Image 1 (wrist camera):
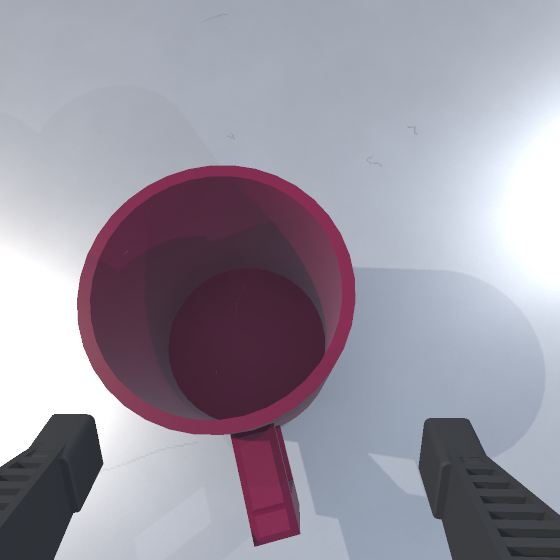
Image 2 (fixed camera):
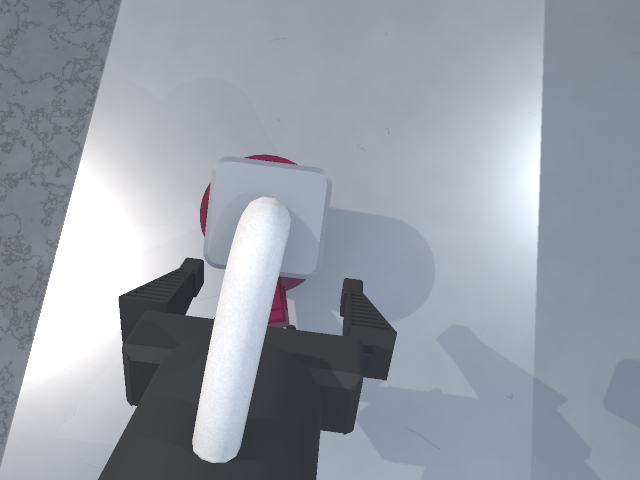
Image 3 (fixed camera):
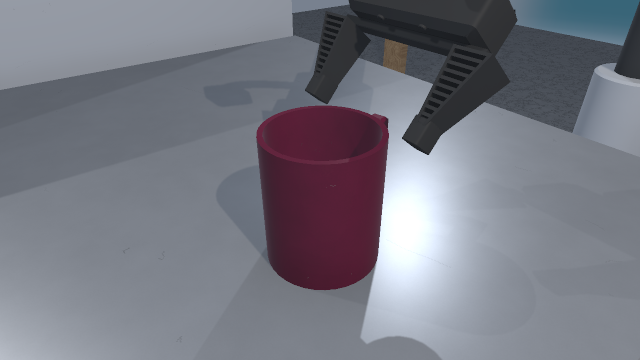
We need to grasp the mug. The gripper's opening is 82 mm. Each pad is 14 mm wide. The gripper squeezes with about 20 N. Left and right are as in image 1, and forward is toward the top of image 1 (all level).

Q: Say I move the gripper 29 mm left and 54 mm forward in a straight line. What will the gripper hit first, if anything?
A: The mug
